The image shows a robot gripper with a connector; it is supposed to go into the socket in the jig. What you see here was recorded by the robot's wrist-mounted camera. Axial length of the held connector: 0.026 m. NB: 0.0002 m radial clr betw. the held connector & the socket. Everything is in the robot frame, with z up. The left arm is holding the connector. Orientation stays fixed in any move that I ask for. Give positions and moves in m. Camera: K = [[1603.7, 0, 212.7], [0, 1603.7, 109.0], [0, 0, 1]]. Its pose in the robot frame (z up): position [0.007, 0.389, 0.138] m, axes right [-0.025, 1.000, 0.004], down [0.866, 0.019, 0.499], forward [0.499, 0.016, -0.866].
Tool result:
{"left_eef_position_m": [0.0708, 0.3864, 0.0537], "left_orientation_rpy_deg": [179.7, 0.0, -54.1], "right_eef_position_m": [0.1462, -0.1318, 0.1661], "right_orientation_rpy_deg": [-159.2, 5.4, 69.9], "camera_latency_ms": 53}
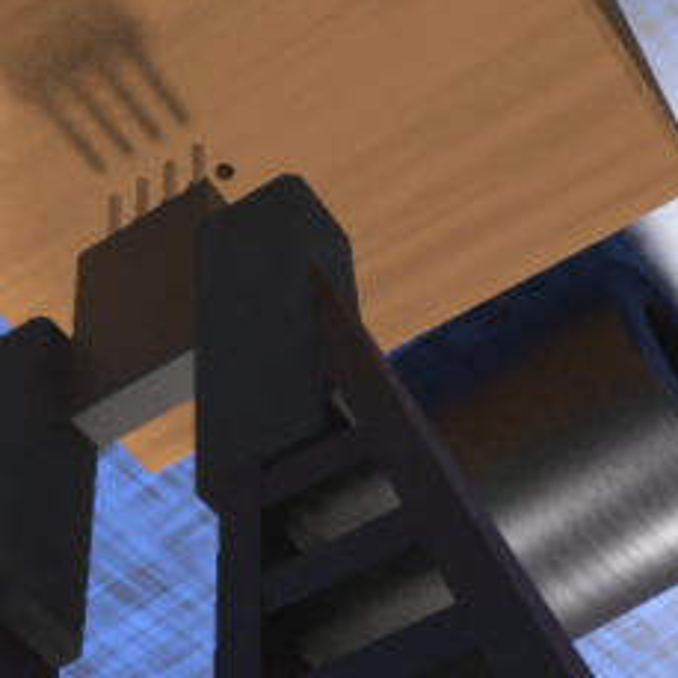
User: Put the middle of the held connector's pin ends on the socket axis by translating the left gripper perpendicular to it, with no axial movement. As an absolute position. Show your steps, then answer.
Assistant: Now at [0.0708, 0.3864, 0.0537]
Move by [0.0030, 0.0020, 0.0000]
x: 0.0708 + 0.0030 = 0.0738
y: 0.3864 + 0.0020 = 0.3884
z: 0.0537 + 0.0000 = 0.0537
Answer: [0.0738, 0.3884, 0.0537]
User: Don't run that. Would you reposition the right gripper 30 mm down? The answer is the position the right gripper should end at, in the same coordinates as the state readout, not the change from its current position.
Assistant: [0.1462, -0.1318, 0.1361]
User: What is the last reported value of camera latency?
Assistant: 53 ms
